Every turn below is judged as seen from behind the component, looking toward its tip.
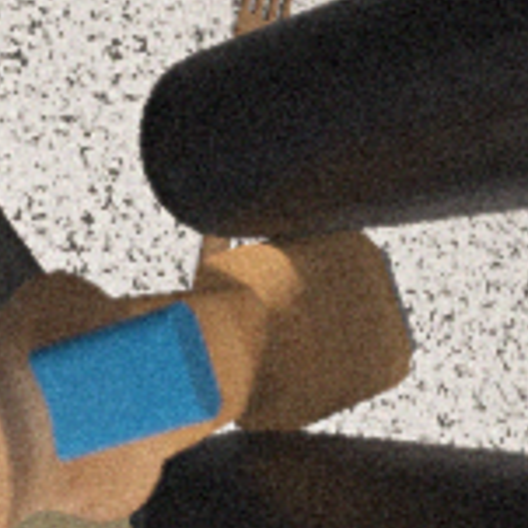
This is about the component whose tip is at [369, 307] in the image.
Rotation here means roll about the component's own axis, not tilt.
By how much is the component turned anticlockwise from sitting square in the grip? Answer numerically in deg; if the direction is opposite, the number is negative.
15.2
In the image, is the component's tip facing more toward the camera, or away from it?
away
